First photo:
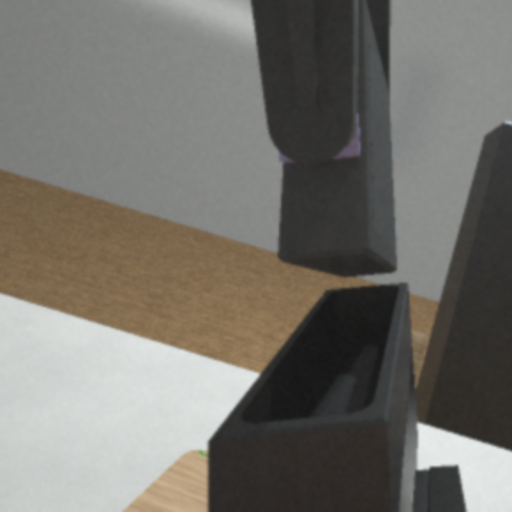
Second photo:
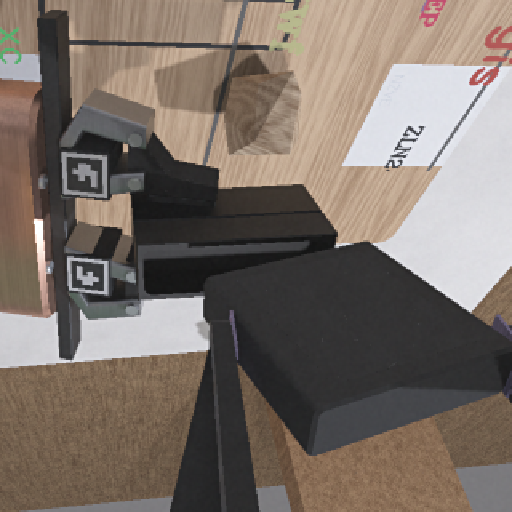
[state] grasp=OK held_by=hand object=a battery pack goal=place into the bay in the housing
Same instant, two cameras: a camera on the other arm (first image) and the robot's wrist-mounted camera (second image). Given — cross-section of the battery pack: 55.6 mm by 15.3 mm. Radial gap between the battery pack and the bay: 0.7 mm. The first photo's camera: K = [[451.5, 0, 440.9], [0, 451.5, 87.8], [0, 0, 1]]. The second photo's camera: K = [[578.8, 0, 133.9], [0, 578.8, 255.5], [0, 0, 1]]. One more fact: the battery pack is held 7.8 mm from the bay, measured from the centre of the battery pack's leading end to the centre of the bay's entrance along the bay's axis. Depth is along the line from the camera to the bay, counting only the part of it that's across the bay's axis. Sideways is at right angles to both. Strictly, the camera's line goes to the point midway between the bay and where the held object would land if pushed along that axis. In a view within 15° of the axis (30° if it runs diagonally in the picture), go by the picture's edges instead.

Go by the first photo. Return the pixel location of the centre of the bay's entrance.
[344, 330]

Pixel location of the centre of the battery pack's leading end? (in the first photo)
[351, 268]

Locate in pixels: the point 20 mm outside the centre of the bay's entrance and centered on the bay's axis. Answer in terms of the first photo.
[340, 218]

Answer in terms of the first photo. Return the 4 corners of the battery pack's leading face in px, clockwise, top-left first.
[279, 261], [364, 253], [394, 272], [344, 277]

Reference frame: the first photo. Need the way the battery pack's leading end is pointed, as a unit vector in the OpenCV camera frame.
[0.09, 0.90, -0.43]

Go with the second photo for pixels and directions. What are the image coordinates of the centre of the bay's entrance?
[235, 268]

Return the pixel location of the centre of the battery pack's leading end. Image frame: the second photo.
[287, 278]

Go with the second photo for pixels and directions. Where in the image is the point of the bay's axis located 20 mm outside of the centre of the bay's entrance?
[250, 307]

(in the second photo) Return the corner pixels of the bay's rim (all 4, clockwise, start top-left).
[142, 250], [330, 239], [322, 285], [144, 295]

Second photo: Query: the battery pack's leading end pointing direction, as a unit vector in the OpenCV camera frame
[-0.34, -0.48, 0.81]

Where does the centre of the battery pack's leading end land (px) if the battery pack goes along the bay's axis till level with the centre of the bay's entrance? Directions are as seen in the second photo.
[280, 263]

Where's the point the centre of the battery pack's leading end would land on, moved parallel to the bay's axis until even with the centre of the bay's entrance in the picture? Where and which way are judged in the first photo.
[353, 307]

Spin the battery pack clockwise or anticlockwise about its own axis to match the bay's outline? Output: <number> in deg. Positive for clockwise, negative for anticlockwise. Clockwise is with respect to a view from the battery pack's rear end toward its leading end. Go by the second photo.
-0.3

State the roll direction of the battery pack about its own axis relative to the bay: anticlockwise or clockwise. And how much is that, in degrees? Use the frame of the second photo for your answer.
clockwise, 0.3 degrees

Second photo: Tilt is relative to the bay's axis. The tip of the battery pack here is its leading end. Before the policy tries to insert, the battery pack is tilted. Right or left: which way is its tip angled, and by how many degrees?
Left, 15.2 degrees

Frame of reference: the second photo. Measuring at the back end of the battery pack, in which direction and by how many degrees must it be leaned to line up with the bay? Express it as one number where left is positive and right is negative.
+15.2°

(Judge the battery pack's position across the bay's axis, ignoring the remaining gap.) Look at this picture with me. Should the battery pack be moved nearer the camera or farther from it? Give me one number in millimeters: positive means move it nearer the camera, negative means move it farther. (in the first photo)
+13.7 mm

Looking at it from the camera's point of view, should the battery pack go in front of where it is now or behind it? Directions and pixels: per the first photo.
front
